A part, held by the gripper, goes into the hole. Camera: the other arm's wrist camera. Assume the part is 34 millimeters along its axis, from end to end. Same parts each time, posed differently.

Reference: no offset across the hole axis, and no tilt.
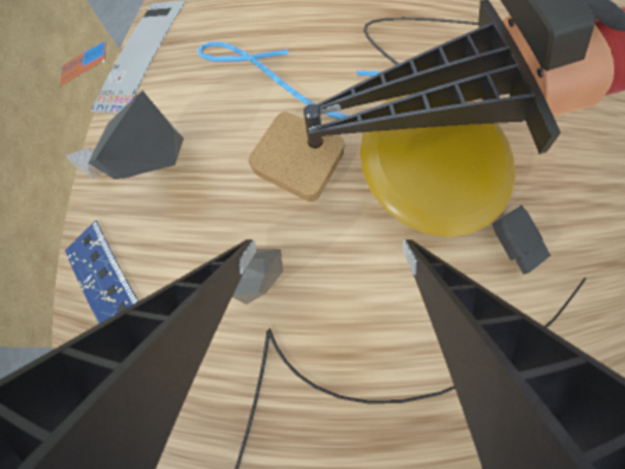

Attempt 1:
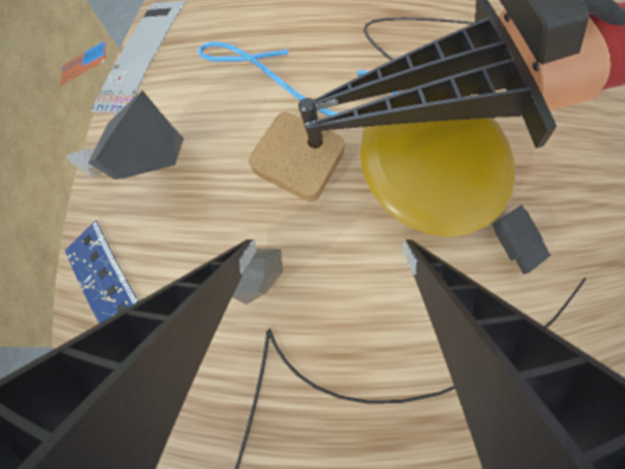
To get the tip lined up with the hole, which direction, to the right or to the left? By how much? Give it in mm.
0 mm

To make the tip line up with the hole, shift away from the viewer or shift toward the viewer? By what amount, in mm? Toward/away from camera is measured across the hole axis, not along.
1 mm toward

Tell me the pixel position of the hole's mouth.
(315, 141)

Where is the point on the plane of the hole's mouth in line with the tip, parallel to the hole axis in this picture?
(315, 139)

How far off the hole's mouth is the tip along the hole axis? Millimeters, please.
2 mm

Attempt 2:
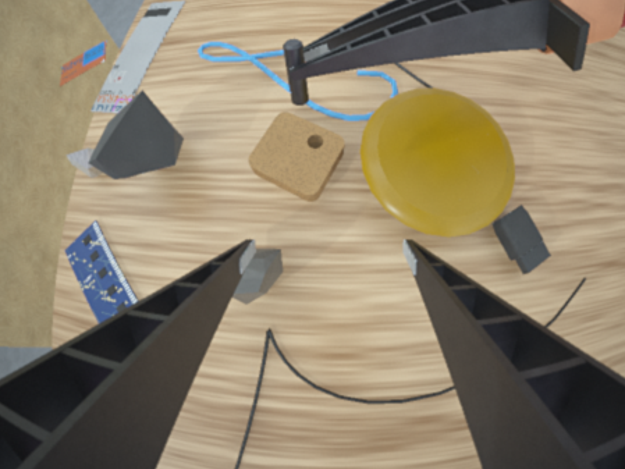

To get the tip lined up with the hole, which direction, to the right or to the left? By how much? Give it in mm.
5 mm right

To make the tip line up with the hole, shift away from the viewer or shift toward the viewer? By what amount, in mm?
1 mm toward

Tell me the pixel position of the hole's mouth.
(315, 141)

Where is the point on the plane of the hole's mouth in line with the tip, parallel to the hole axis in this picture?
(306, 140)

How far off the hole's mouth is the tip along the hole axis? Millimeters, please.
41 mm

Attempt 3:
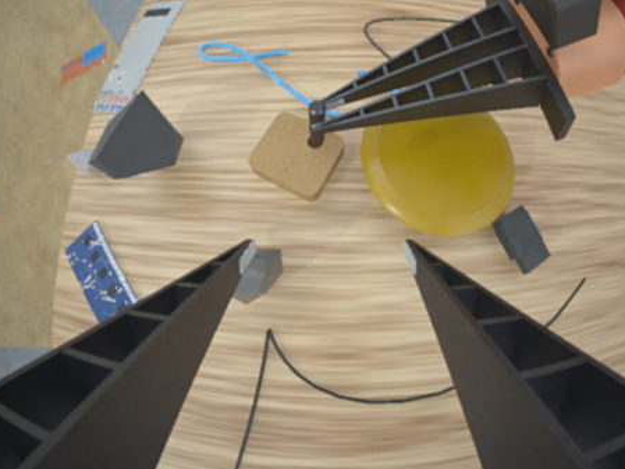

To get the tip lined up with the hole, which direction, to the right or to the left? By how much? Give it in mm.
1 mm left

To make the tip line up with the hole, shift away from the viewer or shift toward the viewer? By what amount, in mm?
1 mm away

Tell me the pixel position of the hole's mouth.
(315, 141)

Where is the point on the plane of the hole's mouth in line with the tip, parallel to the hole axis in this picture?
(317, 142)

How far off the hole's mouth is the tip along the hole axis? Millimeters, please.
5 mm

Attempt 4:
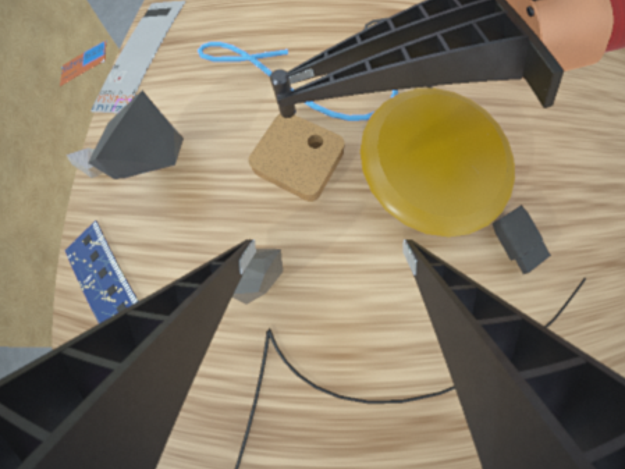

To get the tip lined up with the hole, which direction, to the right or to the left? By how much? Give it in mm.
12 mm right

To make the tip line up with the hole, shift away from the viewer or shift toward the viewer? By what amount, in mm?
7 mm toward

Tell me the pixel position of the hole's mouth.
(315, 141)

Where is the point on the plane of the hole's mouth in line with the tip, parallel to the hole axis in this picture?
(293, 135)

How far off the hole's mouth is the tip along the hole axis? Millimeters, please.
26 mm

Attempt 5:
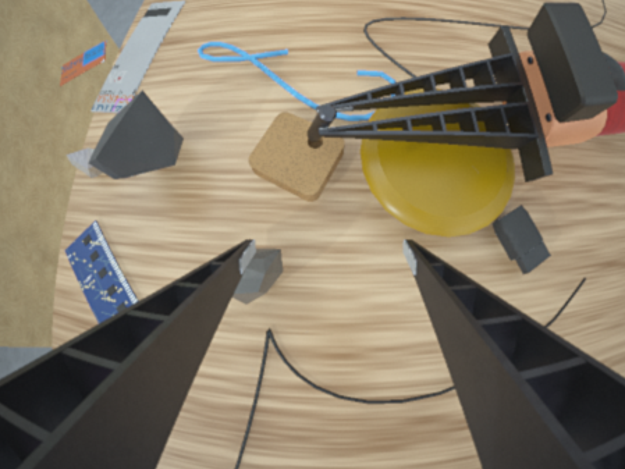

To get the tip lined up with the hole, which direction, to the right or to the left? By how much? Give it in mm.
0 mm

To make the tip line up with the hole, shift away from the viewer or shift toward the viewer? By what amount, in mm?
1 mm away

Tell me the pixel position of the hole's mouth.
(315, 141)

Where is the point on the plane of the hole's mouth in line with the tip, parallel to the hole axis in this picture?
(314, 143)

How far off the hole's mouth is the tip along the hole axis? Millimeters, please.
11 mm

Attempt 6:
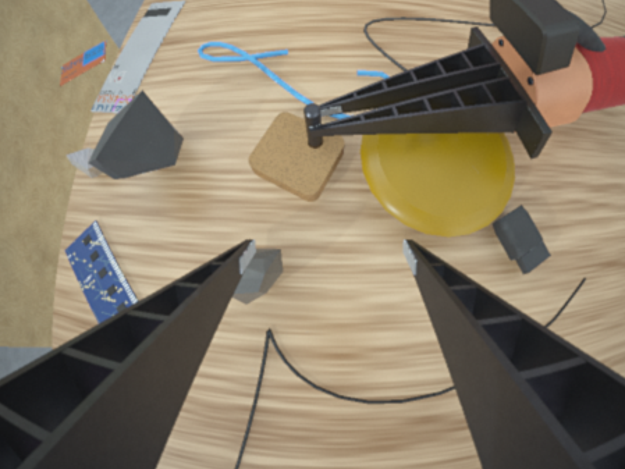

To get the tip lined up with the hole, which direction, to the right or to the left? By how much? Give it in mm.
0 mm

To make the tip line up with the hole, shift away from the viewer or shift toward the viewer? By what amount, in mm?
0 mm

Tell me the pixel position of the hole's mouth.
(315, 141)

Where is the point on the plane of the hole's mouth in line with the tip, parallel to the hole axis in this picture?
(315, 141)

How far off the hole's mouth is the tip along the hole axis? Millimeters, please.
2 mm

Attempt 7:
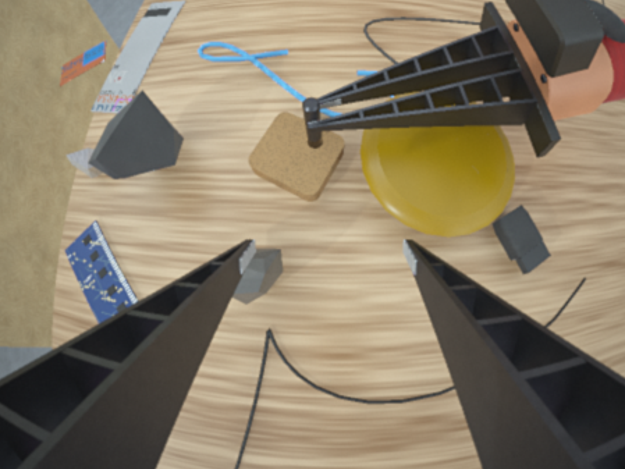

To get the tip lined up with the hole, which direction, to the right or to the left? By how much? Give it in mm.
0 mm

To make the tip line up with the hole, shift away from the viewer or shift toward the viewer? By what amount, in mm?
0 mm

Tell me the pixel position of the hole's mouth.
(315, 141)

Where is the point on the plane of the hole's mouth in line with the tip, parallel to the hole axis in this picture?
(315, 141)

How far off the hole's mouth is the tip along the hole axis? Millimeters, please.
7 mm
